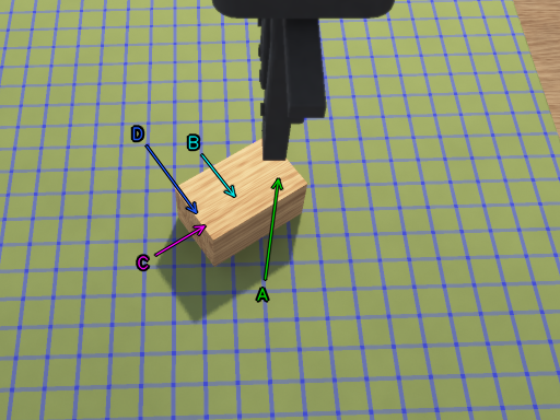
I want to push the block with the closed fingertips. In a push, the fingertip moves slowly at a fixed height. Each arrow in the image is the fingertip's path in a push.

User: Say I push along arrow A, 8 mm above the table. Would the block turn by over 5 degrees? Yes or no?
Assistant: Yes
